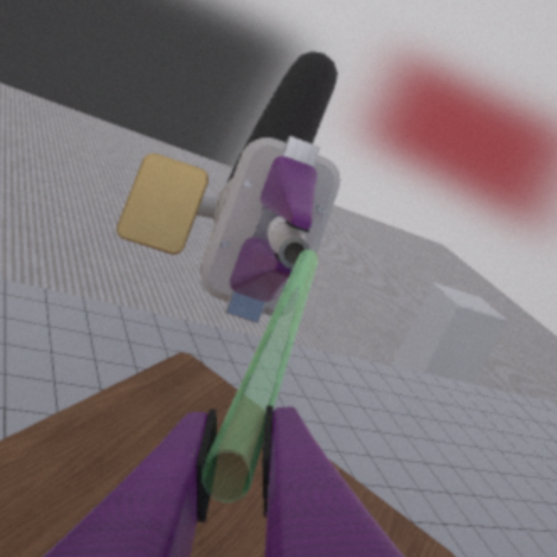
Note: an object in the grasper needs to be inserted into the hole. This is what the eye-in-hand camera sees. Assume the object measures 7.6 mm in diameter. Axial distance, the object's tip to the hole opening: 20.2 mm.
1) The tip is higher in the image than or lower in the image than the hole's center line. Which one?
Higher
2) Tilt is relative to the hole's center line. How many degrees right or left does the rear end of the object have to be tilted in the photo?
11.8° right.
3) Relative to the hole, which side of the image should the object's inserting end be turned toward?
Left
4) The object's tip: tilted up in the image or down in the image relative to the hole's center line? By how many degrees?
Down, 1.1°
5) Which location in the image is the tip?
(308, 259)
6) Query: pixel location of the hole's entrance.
(294, 252)
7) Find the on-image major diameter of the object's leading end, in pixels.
20 px
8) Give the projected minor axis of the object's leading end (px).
20 px
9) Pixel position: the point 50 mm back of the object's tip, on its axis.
(295, 294)
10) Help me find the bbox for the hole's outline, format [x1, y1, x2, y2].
[283, 241, 305, 263]
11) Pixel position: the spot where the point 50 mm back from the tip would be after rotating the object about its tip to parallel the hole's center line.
(329, 296)
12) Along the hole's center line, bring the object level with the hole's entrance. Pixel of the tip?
(301, 248)
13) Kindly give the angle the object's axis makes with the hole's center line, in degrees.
11.9°
